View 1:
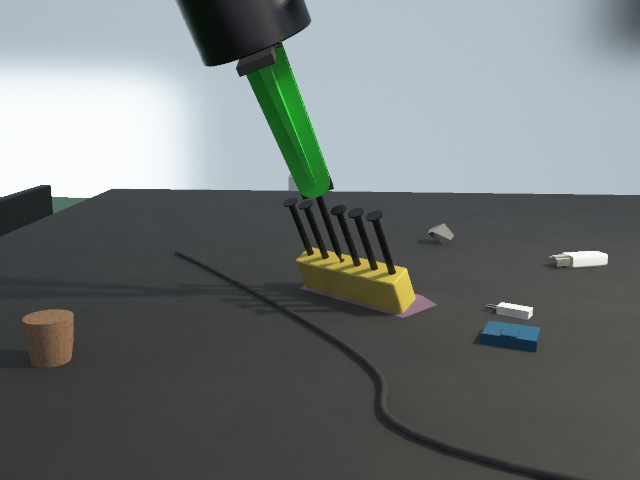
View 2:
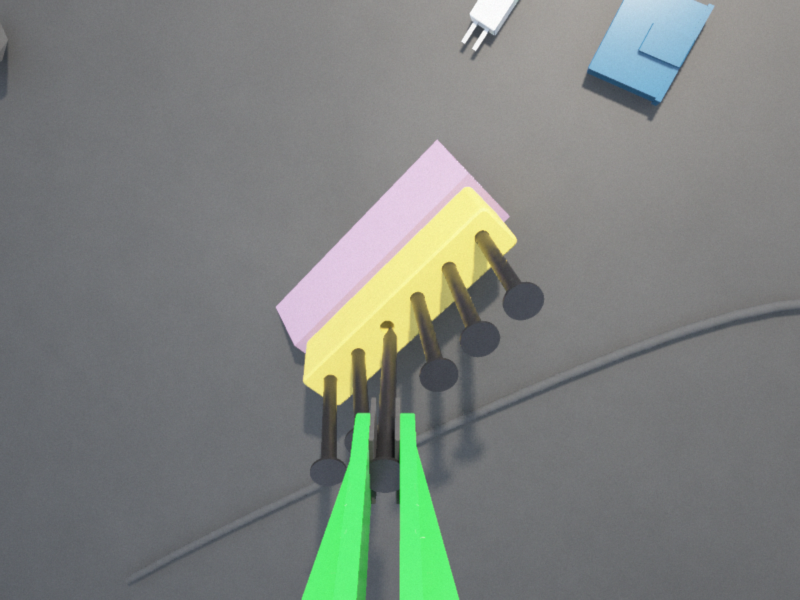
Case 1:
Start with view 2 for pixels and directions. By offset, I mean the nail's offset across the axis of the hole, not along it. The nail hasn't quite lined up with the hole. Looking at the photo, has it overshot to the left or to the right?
It has overshot to the right.
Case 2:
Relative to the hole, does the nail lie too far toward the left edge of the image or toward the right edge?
It lies too far toward the right edge.
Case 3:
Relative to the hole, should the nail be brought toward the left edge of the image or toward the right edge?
It should be brought toward the left edge.
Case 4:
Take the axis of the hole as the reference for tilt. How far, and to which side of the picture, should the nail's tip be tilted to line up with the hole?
6° to the left
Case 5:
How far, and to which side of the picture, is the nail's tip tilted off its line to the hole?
6° to the right
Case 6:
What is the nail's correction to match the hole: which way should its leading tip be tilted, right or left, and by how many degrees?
Left, 6 degrees
